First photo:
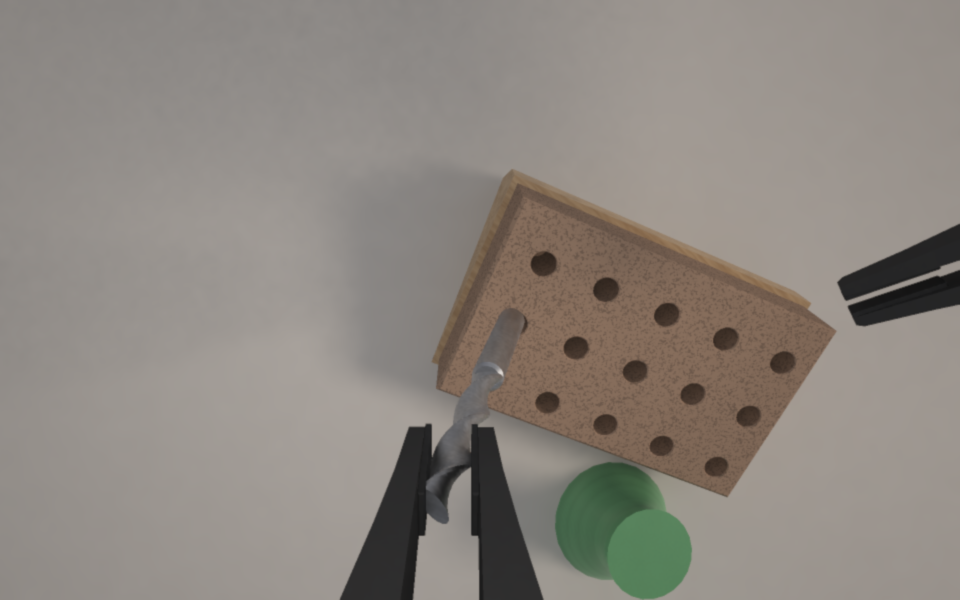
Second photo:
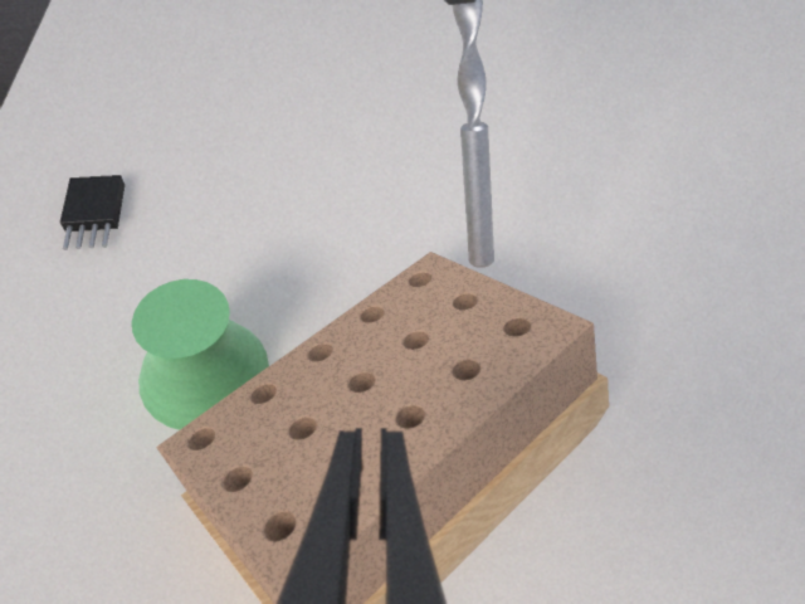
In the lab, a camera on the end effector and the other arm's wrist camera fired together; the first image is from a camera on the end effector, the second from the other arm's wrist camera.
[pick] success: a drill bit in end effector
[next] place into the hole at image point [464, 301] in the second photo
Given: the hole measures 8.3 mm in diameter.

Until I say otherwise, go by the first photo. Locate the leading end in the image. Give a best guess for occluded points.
(511, 319)

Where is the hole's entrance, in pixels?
(514, 324)

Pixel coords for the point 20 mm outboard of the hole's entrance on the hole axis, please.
(519, 349)

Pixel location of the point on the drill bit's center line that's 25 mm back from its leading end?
(498, 350)

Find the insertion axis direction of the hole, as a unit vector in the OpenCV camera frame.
[-0.02, -0.34, 0.94]

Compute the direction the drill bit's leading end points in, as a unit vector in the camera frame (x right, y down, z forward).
[0.18, -0.30, 0.93]

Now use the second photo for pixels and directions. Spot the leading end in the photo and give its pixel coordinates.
(481, 263)

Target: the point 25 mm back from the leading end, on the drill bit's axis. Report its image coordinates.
(477, 186)

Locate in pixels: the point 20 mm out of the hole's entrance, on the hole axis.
(454, 251)

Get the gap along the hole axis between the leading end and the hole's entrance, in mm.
15 mm

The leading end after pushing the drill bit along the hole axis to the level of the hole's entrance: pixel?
(488, 299)

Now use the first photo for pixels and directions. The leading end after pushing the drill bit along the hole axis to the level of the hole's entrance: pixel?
(509, 302)

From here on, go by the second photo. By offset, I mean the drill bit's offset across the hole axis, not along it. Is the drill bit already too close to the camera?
Yes

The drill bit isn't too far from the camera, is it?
No, it isn't.

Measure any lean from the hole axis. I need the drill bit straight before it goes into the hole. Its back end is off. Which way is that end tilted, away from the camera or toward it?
Away from the camera.

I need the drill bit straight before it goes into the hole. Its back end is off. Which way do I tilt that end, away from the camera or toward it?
Toward the camera.

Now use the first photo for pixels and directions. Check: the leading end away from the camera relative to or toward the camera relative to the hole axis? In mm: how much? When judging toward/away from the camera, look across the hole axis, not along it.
toward, 8 mm

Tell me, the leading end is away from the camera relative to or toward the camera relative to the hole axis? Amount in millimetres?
toward, 8 mm
